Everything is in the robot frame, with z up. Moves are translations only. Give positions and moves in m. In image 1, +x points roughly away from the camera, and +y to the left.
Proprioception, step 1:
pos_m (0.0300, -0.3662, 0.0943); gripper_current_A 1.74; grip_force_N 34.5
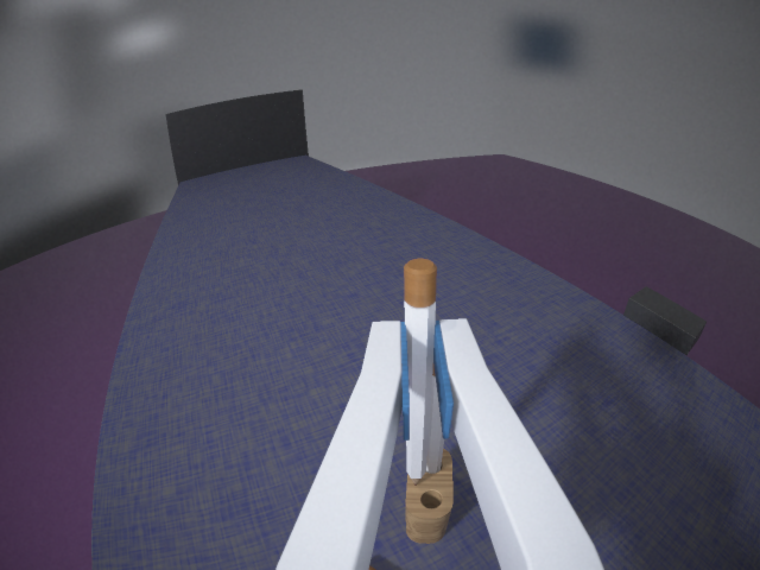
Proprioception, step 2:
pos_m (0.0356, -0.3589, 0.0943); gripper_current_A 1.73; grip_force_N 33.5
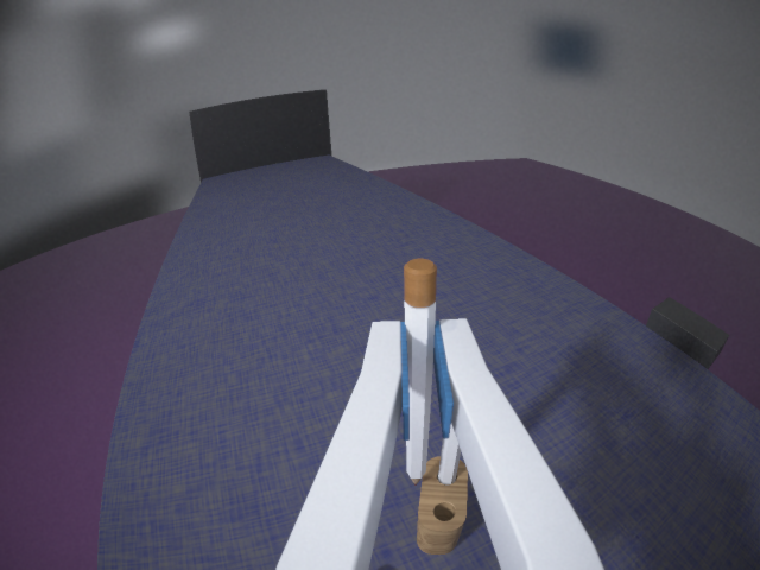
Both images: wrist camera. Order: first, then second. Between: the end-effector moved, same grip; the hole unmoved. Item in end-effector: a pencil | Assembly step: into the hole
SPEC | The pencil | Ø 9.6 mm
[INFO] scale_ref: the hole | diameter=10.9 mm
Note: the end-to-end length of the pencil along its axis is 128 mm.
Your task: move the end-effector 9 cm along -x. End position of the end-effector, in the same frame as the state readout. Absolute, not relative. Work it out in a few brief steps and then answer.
Now at (0.0356, -0.3589, 0.0943)
Move by (-0.0900, 0.0000, 0.0000)
x: 0.0356 - 0.0900 = -0.0544
y: -0.3589 + 0.0000 = -0.3589
z: 0.0943 + 0.0000 = 0.0943
So: (-0.0544, -0.3589, 0.0943)
